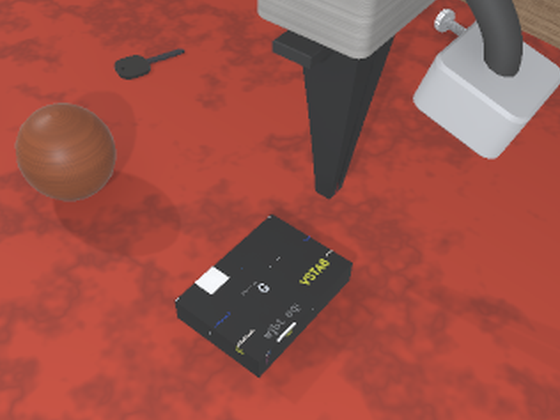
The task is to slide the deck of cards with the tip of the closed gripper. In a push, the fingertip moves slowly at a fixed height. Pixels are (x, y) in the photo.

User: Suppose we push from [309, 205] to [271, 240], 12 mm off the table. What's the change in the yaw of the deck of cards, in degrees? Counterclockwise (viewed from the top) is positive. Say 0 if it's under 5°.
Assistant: 8
